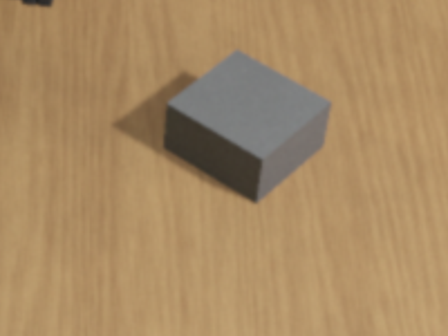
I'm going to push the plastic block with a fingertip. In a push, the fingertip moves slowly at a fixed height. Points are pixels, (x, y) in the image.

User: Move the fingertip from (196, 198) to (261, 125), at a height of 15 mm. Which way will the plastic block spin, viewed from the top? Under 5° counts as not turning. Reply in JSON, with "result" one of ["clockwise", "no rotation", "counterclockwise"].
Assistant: {"result": "counterclockwise"}
